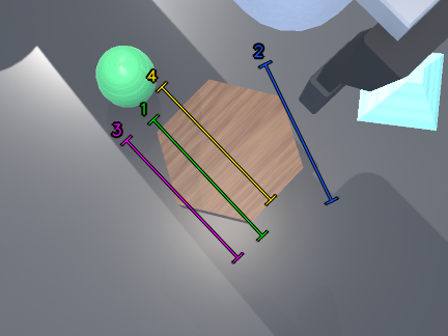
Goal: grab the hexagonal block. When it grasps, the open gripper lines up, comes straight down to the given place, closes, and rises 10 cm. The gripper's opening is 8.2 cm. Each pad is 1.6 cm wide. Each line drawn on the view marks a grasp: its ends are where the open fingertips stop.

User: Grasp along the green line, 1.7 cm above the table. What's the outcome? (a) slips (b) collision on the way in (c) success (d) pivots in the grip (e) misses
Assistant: c
